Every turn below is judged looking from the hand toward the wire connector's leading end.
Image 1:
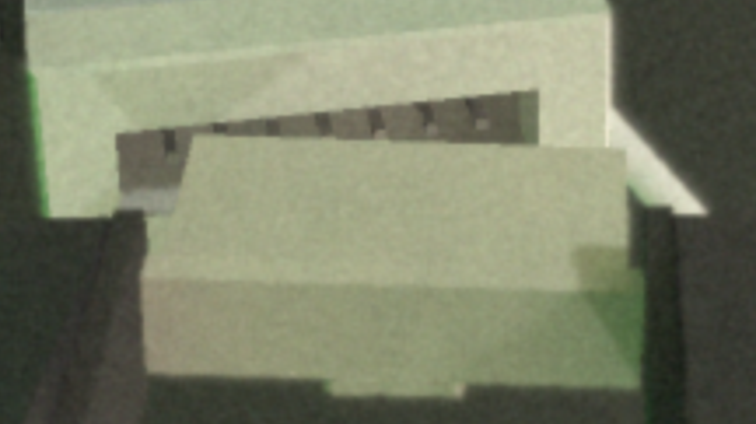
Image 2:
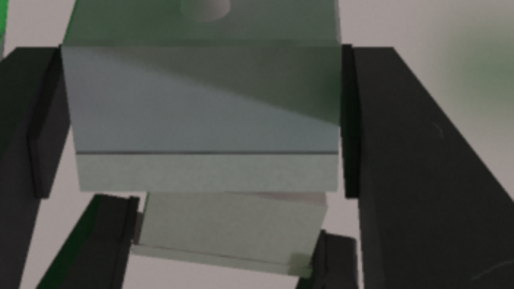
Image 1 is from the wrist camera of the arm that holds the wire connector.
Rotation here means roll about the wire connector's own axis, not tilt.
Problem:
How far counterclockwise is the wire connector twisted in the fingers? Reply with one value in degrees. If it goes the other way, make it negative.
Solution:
-2.5

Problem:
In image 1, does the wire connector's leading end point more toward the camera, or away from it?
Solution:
Away
